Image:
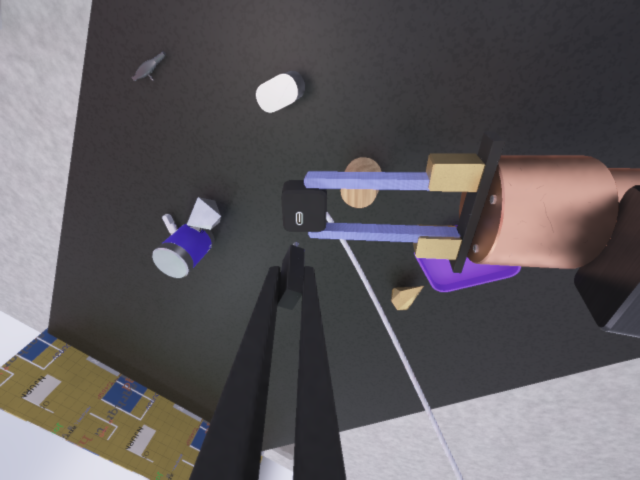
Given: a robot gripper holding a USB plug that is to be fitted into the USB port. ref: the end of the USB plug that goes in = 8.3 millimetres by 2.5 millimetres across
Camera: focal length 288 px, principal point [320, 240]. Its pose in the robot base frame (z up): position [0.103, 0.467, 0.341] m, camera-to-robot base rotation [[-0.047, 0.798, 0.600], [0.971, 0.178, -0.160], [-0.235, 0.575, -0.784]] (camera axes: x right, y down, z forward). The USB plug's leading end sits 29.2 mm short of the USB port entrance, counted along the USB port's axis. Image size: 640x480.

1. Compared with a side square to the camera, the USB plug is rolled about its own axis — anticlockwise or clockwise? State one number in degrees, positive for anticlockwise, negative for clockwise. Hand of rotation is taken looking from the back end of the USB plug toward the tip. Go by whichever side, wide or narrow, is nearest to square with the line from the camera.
-18
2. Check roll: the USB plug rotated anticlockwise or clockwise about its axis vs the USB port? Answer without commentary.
clockwise
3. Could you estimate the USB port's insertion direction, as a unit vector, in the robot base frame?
[0.00, -0.25, -0.97]
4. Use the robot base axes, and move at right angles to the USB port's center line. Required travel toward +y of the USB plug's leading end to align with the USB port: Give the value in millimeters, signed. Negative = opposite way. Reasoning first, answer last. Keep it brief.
Move to the right ≈ 1.7 mm, along [0.07, 0.97, -0.25]
Move away from the viewer ≈ -0.9 mm, along [1.00, -0.06, 0.02]
y: 1.7 × 0.97 + -0.9 × -0.06 = 1.7 mm
Answer: 1.7
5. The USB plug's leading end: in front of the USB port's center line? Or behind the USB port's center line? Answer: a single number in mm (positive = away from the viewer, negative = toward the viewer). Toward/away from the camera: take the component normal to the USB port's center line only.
0.9
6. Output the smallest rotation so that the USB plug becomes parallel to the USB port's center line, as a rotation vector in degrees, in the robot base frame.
[0, 0, 0]
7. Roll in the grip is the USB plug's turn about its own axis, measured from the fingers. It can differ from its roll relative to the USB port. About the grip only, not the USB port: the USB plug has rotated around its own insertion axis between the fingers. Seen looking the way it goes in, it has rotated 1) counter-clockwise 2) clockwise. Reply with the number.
2
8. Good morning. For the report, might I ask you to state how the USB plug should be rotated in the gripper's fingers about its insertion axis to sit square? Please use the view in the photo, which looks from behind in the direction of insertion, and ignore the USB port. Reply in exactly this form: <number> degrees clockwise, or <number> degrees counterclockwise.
24 degrees counterclockwise
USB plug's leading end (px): [294, 247]
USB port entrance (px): [299, 218]
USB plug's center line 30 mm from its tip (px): [290, 284]
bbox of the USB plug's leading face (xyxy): [290, 241, 298, 252]
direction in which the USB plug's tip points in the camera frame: [-0.02, -0.60, 0.80]
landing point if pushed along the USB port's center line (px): [296, 219]
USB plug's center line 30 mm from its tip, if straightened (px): [290, 284]
